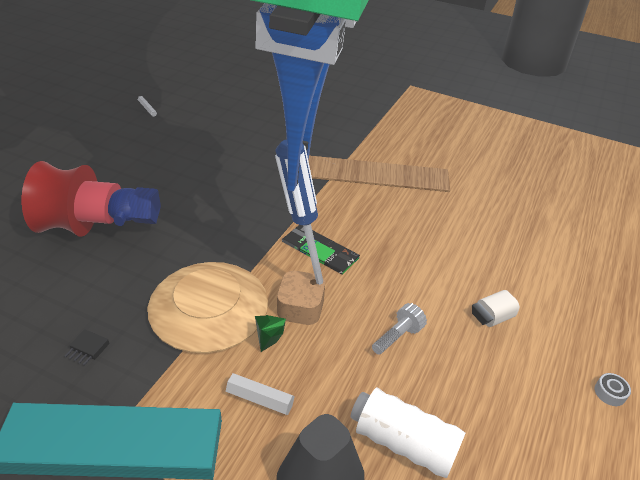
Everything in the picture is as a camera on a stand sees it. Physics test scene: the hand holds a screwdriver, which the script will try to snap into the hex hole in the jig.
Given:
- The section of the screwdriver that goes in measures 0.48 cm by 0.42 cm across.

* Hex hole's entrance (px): x=313, y=281
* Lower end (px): x=320, y=282
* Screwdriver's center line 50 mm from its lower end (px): x=307, y=225
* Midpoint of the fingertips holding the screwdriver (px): x=298, y=175
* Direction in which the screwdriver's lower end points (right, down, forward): [0.16, 0.75, 0.64]
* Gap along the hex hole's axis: 0.001 m
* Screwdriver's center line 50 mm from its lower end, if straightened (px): x=323, y=226
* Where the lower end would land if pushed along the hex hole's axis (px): x=319, y=283
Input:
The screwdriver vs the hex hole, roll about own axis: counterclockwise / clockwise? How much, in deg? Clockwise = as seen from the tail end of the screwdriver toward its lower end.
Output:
Unclear from this view: somewhere between 25 degrees clockwise and 20 degrees counterclockwise. I'd look again from closer, or from another side.
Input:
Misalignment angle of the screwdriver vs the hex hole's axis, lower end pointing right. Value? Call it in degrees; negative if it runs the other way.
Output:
+12
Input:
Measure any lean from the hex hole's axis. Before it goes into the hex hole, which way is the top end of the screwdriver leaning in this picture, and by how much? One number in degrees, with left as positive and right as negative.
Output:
12°
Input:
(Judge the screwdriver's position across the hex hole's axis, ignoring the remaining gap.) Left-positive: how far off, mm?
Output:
-4 mm
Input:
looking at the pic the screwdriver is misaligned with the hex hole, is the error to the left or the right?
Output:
to the right
